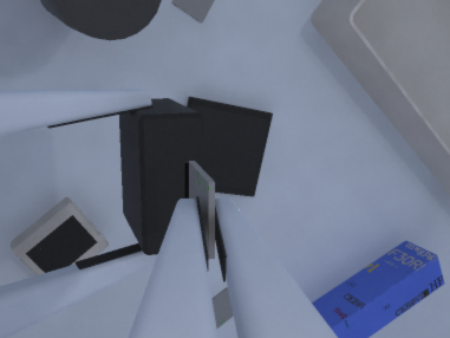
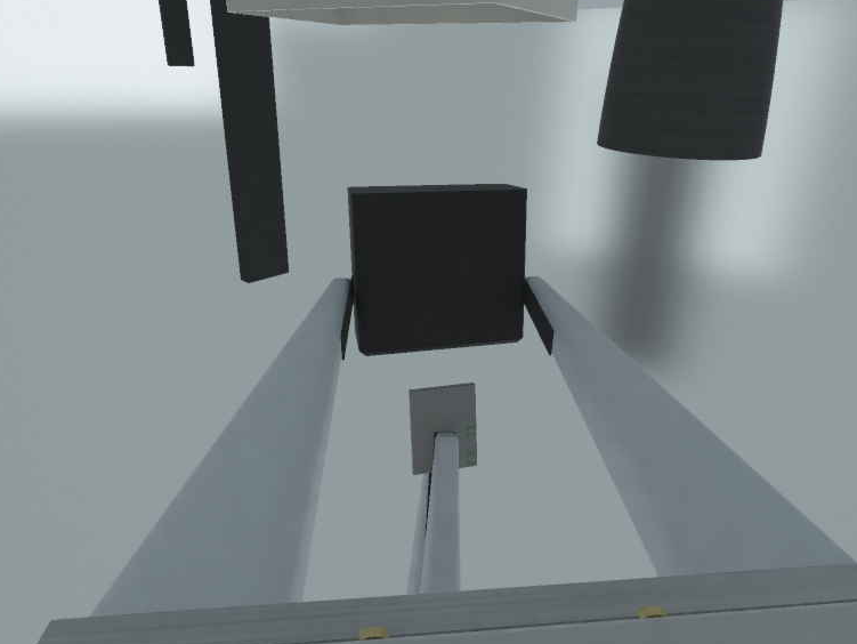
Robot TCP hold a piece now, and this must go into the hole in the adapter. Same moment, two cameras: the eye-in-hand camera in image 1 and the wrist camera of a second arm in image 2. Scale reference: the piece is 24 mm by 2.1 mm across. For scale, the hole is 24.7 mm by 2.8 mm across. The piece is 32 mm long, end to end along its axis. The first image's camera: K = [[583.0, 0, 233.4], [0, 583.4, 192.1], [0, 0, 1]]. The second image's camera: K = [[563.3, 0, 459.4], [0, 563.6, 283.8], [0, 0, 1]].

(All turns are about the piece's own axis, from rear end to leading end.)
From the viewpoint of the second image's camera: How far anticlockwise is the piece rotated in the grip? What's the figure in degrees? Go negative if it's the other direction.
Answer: -0.8
